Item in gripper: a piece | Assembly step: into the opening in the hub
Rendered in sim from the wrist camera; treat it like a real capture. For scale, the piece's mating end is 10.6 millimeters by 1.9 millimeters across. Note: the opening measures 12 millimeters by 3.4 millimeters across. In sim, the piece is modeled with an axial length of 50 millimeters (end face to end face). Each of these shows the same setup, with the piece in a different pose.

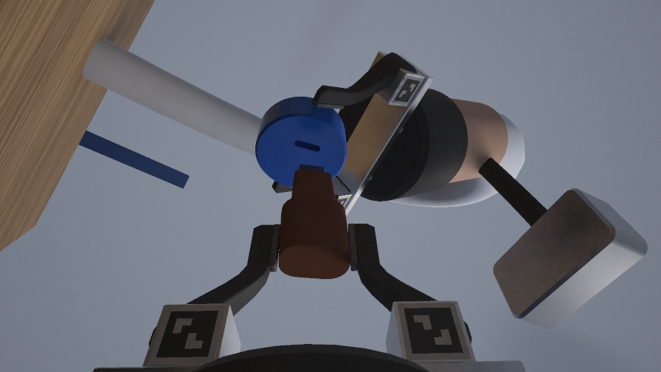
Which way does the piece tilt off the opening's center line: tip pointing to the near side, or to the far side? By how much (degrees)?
Near side, 1°
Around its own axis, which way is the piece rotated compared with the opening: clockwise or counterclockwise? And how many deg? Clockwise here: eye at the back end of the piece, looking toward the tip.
Counterclockwise, 8°
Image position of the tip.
(311,167)

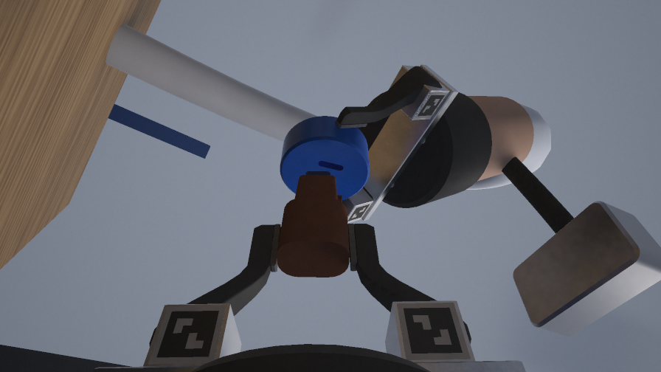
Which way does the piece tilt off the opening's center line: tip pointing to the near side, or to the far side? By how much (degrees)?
Far side, 9°
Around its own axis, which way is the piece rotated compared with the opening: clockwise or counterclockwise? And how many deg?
Counterclockwise, 17°
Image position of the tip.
(318,173)

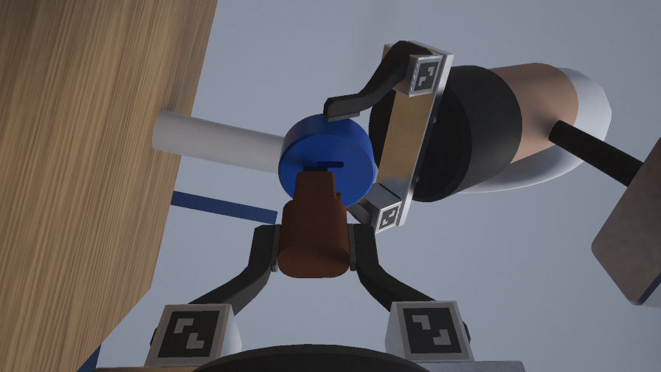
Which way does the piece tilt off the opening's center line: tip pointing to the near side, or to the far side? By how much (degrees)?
Near side, 2°
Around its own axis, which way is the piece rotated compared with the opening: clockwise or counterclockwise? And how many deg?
Counterclockwise, 1°
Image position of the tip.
(315,168)

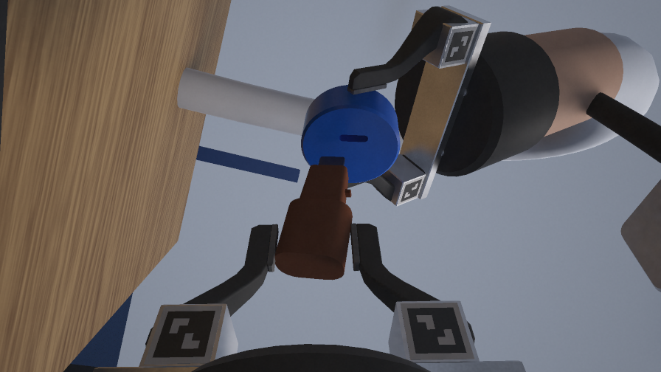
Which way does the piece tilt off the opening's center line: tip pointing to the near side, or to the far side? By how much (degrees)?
Near side, 6°
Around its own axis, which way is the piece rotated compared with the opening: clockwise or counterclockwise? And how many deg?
Counterclockwise, 7°
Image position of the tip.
(332,158)

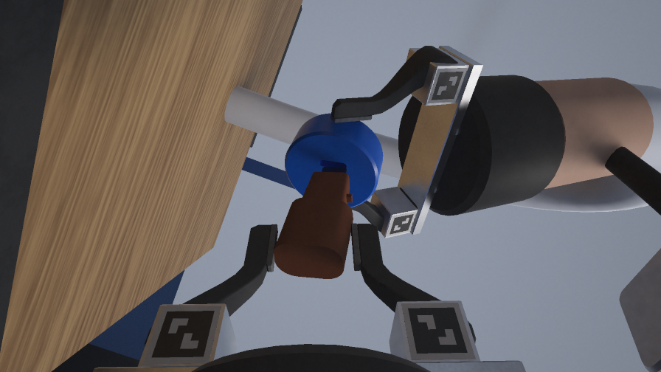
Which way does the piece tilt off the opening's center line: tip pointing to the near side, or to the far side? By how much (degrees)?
Far side, 1°
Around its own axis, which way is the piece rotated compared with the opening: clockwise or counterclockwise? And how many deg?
Counterclockwise, 6°
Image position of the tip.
(334,168)

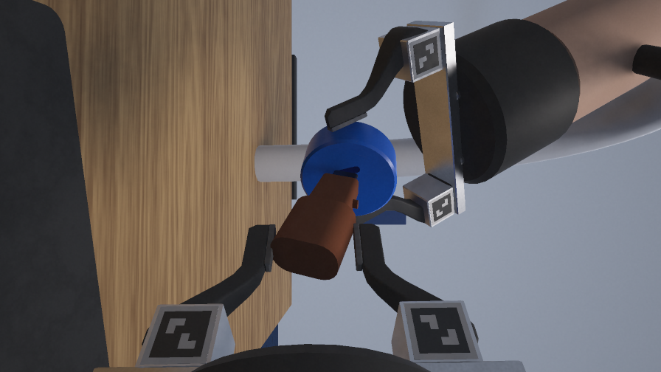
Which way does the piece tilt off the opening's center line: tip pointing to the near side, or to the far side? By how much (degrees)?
Far side, 1°
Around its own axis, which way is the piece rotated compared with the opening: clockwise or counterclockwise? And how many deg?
Clockwise, 20°
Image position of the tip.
(346,173)

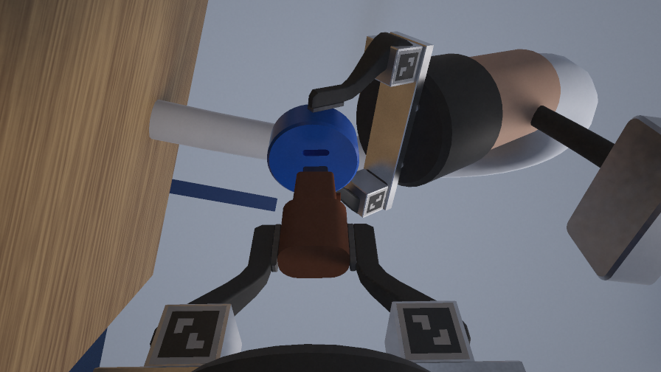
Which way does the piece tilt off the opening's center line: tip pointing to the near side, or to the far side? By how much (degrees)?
0°
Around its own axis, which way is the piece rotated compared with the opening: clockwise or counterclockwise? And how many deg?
0°
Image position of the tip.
(315,168)

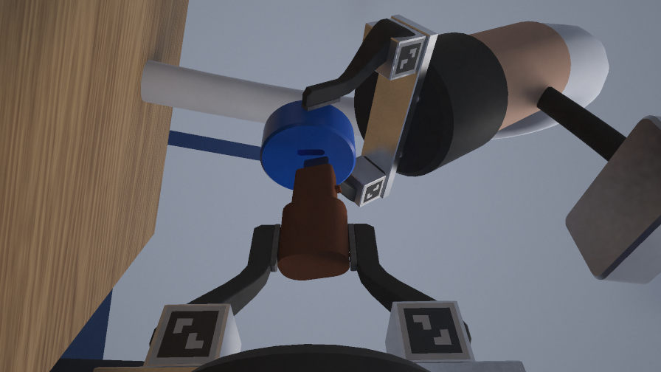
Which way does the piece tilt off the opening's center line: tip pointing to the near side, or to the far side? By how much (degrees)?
0°
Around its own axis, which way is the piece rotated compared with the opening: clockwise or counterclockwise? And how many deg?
Counterclockwise, 14°
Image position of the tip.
(316,159)
